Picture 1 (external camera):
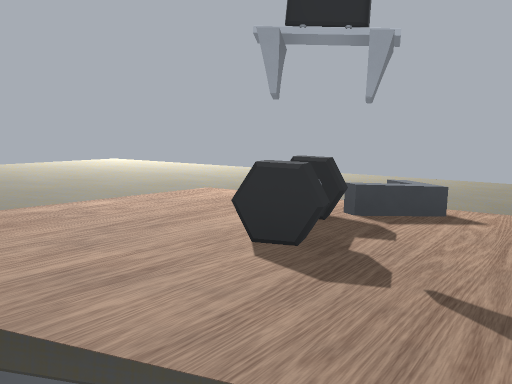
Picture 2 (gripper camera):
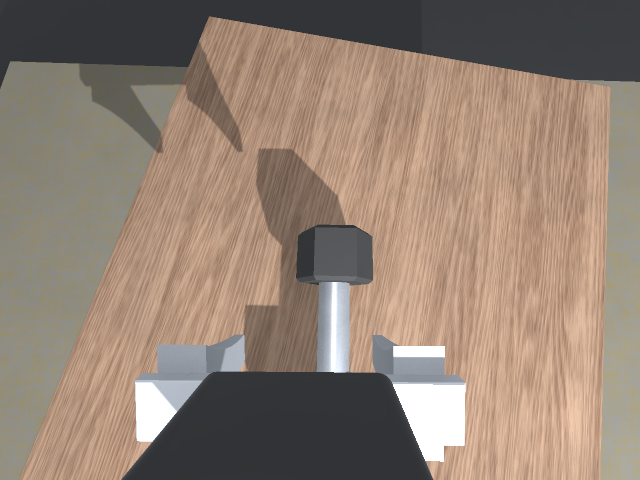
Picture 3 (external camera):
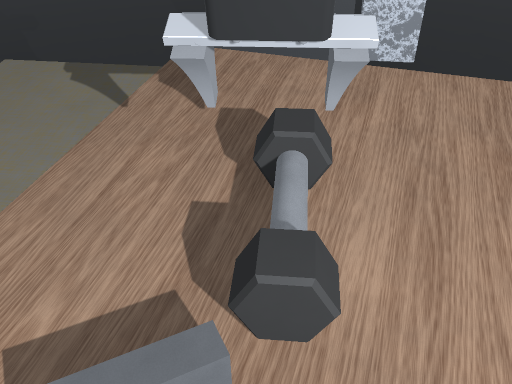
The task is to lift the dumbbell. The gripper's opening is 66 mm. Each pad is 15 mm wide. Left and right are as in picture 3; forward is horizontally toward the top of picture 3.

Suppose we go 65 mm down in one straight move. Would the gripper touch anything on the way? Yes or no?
No
